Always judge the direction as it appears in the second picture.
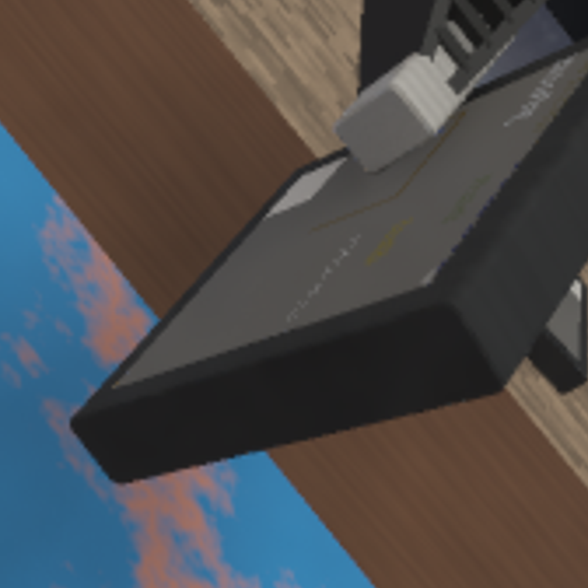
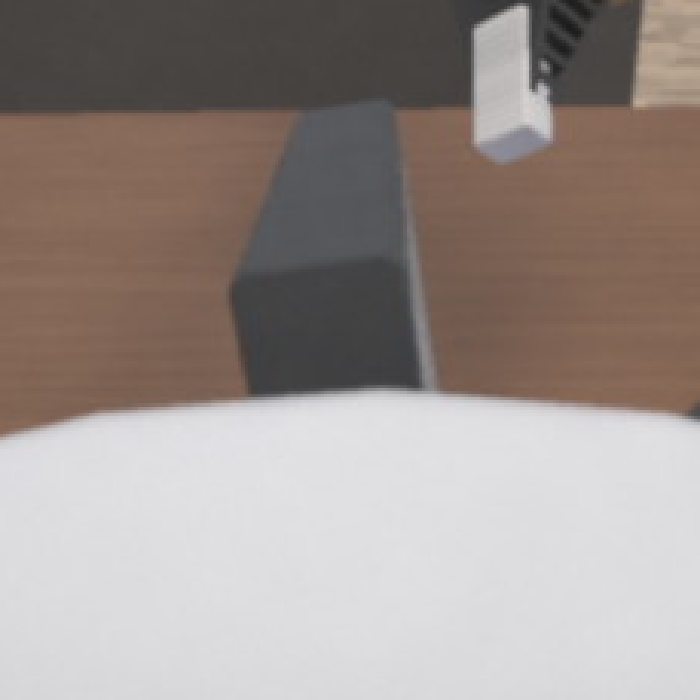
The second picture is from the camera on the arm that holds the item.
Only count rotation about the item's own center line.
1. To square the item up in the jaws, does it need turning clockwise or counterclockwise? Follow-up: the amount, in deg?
8.7 degrees clockwise
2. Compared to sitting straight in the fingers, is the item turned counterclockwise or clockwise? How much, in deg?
8.7 degrees counterclockwise
